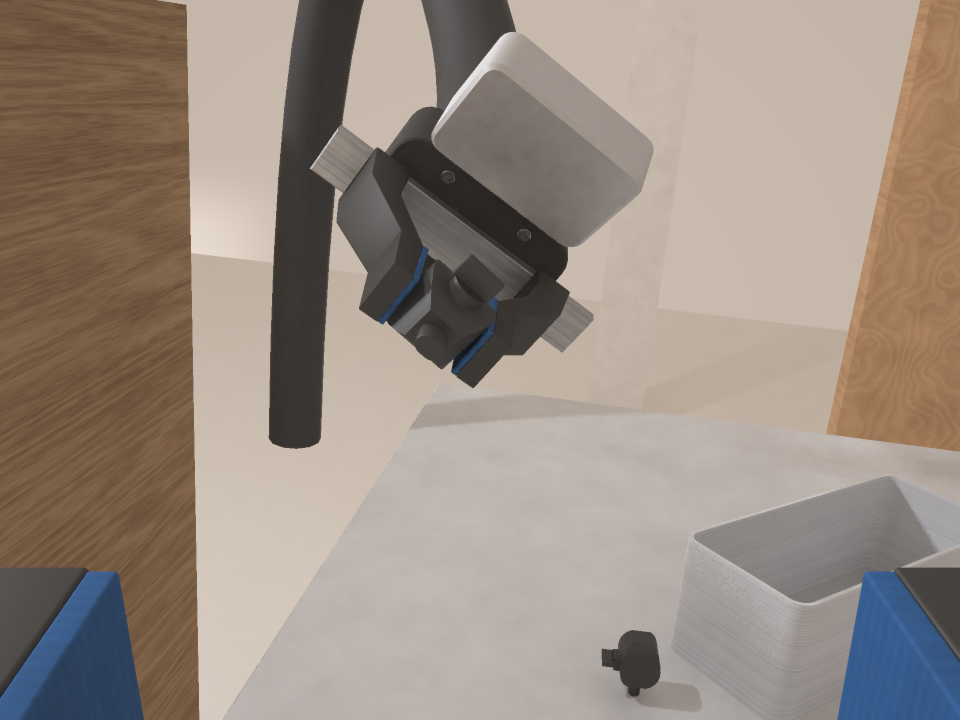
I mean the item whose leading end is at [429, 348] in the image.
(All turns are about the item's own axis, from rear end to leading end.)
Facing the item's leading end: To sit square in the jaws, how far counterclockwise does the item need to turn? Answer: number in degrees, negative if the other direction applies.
5
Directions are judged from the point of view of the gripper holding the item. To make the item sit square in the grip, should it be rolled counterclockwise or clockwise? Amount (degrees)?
clockwise, 5 degrees
